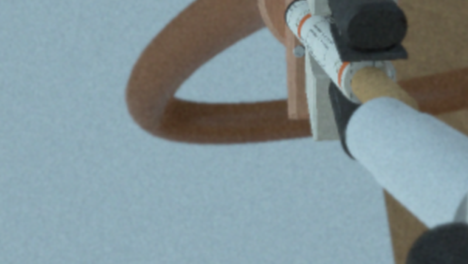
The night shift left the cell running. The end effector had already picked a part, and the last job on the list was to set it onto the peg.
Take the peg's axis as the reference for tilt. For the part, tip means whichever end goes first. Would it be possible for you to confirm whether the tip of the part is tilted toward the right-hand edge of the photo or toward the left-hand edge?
It is tilted toward the left-hand edge.
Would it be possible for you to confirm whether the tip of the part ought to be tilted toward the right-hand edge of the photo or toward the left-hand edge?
It ought to be tilted toward the right-hand edge.
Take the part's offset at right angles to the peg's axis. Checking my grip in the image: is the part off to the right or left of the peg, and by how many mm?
Left, 7.6 mm
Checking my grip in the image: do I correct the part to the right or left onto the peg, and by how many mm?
Right, 7.6 mm
